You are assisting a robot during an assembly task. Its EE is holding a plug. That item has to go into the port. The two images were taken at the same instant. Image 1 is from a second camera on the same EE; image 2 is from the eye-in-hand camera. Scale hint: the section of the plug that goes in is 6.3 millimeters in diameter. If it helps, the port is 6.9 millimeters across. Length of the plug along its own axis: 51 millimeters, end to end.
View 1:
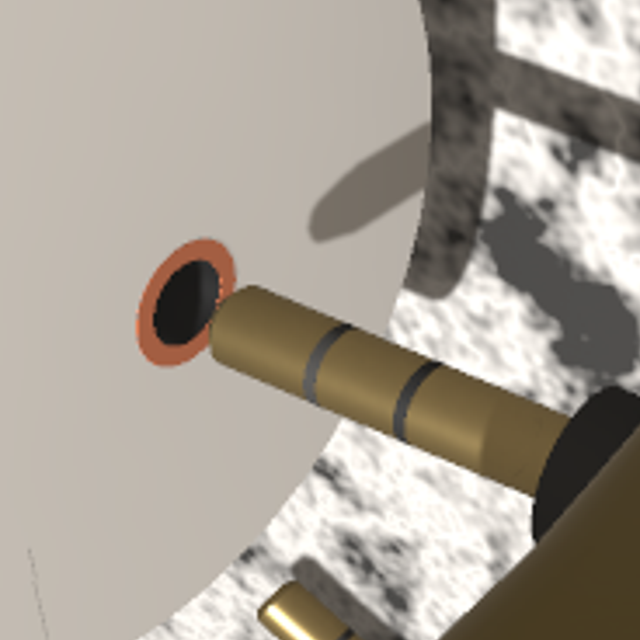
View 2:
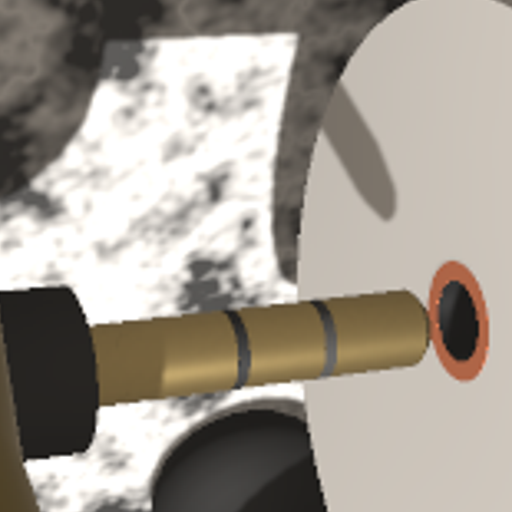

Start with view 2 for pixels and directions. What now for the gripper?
It's lined up and straight, so push it straight in.
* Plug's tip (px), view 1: [229, 320]
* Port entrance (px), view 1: [187, 303]
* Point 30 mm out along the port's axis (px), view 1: [539, 446]
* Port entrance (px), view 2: [458, 321]
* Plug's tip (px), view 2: [418, 326]
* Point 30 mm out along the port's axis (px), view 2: [116, 363]
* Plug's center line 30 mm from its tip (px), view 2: [70, 369]
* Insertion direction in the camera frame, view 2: [0.92, -0.09, 0.38]
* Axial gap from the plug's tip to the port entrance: 4 mm
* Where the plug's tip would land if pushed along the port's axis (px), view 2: [458, 321]
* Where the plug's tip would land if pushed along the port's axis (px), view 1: [186, 303]
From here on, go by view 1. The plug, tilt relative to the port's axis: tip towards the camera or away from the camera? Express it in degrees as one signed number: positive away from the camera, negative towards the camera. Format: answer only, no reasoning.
0
